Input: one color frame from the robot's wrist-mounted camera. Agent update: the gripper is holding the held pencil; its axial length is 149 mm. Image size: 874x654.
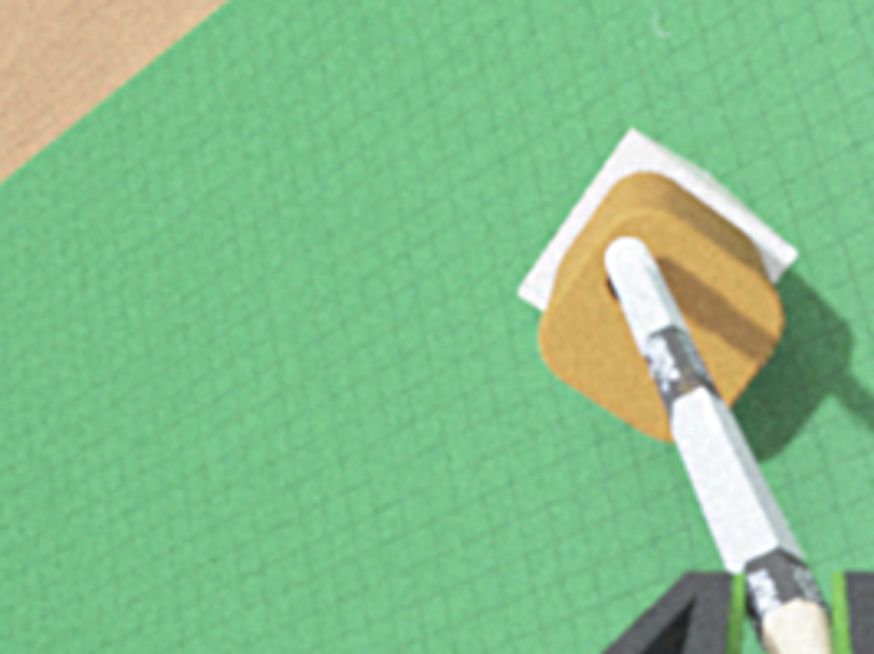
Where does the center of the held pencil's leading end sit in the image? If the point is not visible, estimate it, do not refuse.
(627, 258)
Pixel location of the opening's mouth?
(629, 282)
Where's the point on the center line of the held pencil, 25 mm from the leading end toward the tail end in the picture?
(645, 298)
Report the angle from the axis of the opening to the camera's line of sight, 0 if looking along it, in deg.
14
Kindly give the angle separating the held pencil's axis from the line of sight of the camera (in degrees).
18
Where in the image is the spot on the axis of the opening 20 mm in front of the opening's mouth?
(629, 308)
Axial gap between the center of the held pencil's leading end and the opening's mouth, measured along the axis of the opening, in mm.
Unclear when looking along the axis: roughly 0 to 13 mm. A side view would help.
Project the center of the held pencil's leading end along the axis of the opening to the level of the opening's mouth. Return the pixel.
(628, 249)
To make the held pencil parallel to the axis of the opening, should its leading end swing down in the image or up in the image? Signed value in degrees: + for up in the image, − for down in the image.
-4
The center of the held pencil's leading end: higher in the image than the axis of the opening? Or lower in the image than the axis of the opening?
Higher
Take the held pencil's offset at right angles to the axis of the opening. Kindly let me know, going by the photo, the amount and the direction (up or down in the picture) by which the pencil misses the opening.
Up, 7.0 mm
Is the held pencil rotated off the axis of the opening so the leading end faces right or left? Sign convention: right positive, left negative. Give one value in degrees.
-8
